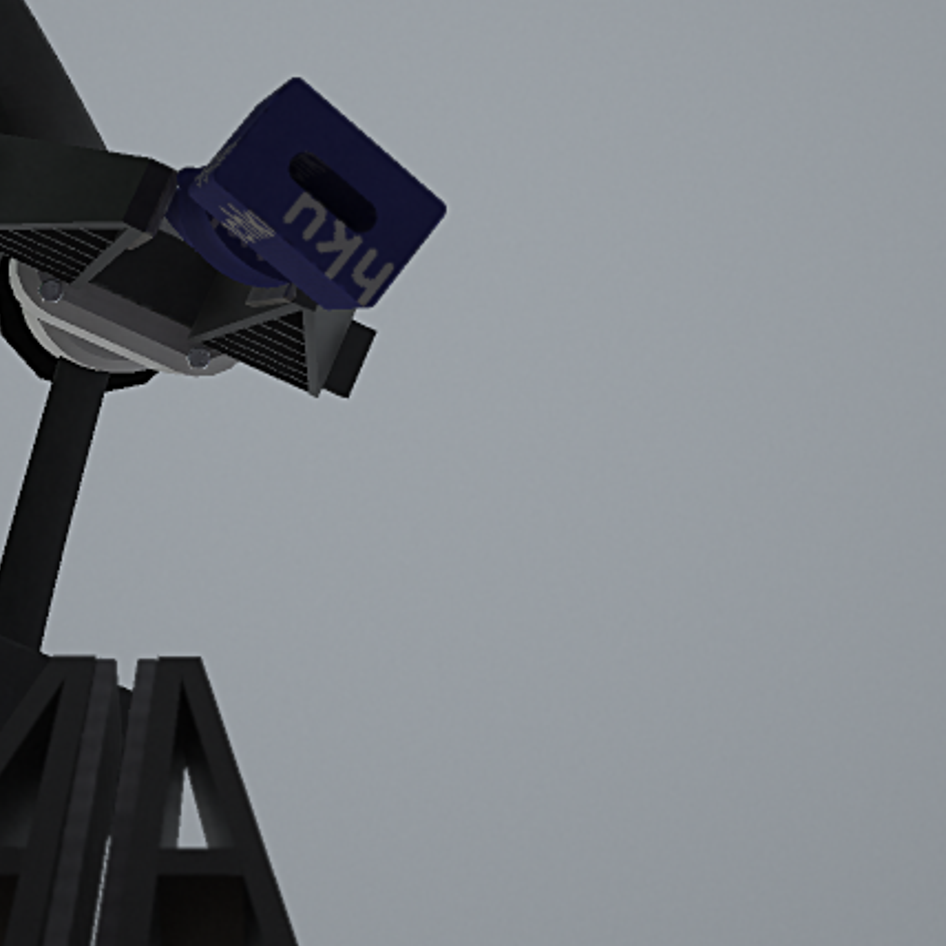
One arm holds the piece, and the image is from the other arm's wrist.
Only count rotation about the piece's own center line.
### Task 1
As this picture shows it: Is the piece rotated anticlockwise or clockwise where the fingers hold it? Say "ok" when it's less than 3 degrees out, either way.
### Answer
clockwise

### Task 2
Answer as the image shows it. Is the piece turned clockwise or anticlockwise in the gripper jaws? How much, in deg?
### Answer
15 degrees clockwise

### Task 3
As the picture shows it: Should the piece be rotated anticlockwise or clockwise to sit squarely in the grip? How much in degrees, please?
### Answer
15 degrees anticlockwise

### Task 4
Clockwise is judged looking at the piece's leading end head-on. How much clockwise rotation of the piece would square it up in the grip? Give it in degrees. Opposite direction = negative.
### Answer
-15
